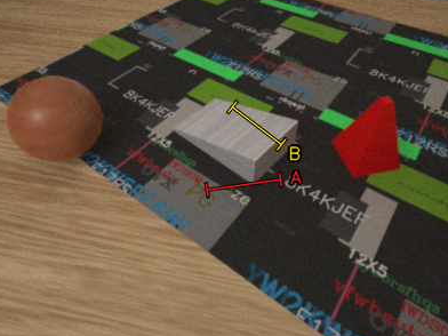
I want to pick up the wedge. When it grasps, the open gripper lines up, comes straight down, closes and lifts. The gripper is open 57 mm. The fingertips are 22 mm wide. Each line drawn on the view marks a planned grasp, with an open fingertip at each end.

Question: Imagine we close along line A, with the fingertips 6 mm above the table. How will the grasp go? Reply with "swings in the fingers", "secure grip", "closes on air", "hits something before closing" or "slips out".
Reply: slips out
